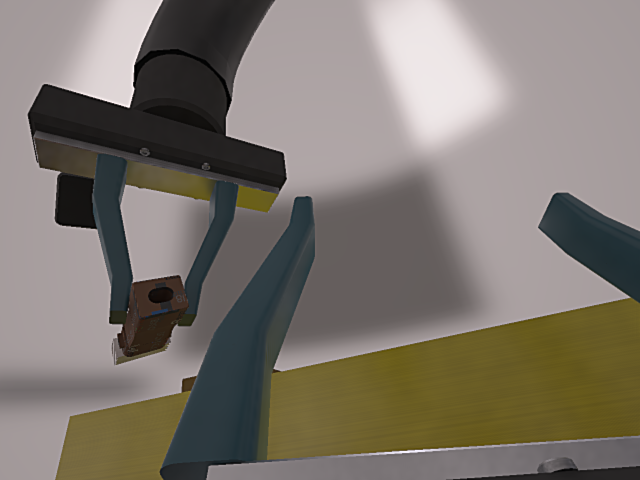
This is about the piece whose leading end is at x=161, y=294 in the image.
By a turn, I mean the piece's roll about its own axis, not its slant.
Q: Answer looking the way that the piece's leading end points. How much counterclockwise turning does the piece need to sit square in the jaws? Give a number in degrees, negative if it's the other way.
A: +19
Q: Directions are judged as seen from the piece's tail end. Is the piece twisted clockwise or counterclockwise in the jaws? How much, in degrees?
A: Clockwise, 19°
